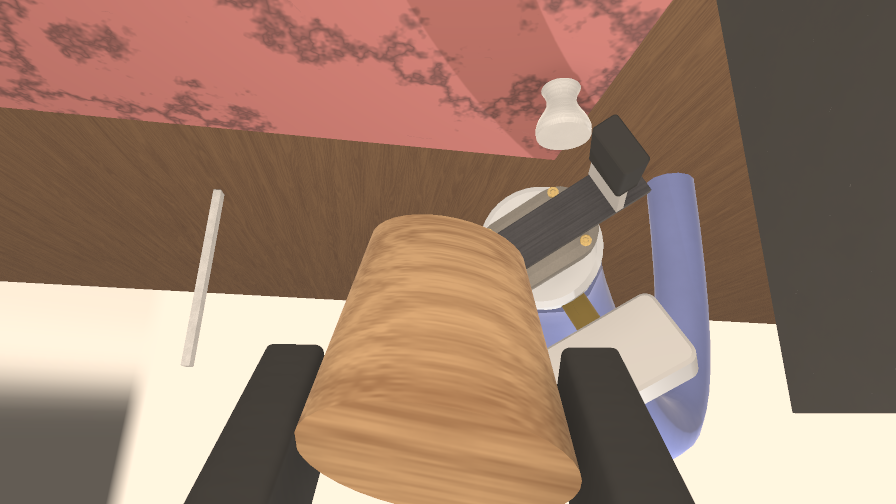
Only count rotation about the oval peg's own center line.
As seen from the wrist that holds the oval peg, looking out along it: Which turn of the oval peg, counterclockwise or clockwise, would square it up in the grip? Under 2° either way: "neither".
Counterclockwise
